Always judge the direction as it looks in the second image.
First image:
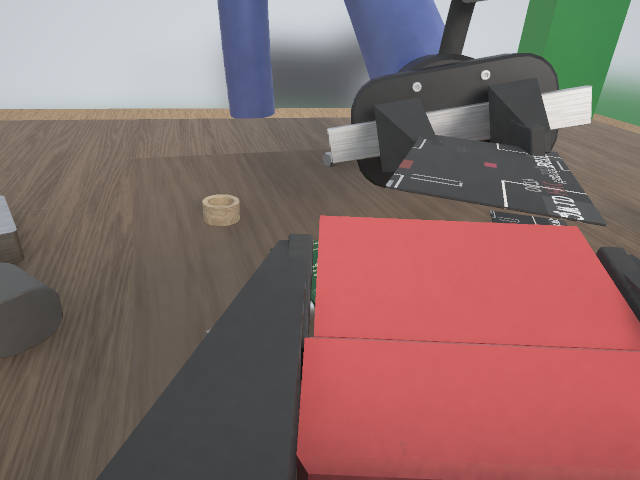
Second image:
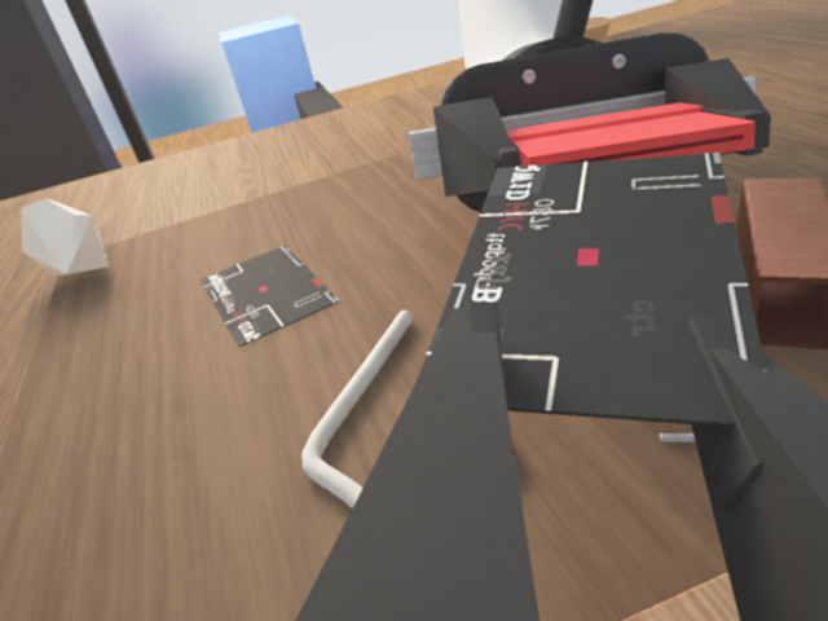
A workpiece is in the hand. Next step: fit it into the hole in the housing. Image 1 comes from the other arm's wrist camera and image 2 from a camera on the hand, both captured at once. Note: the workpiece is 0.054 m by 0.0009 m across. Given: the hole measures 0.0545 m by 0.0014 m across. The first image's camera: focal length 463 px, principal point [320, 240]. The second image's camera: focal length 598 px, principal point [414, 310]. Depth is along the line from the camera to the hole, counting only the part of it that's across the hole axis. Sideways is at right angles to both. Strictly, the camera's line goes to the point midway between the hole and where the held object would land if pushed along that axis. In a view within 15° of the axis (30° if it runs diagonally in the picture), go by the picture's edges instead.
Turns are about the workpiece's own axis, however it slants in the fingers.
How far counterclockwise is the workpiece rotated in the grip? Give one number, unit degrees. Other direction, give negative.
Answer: 15.3
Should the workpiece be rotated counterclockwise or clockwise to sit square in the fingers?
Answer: clockwise
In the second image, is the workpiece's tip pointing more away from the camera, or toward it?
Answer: away
